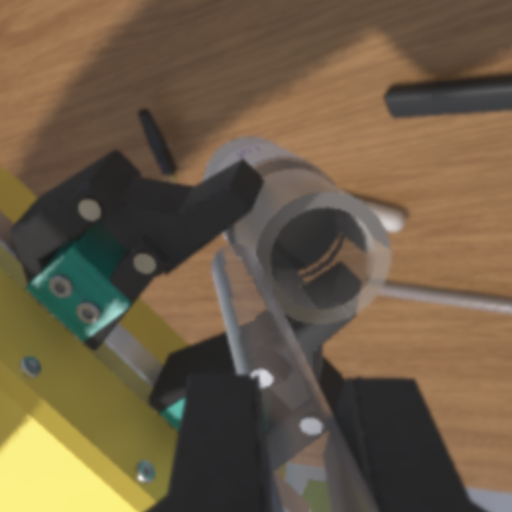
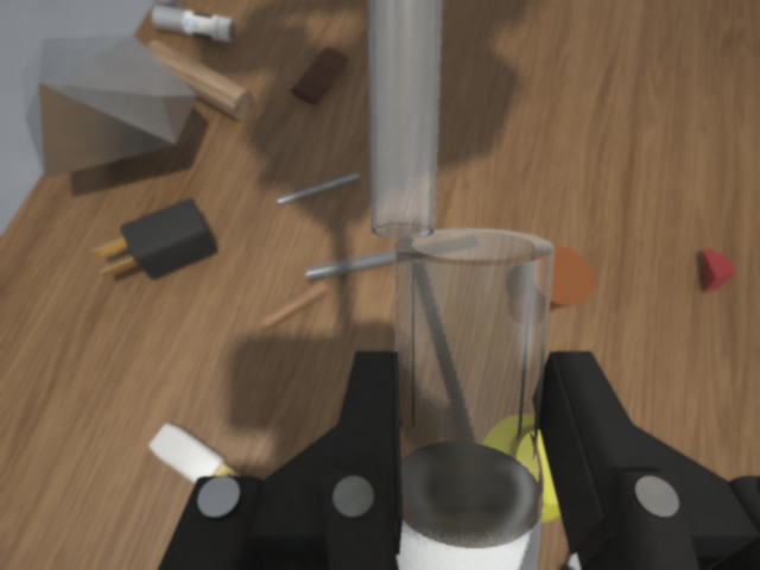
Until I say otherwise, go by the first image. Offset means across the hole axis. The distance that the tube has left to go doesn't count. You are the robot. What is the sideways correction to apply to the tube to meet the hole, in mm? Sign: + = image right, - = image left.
+15.2 mm
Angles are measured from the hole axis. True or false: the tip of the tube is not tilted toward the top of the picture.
False
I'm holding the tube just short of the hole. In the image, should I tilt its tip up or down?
Down
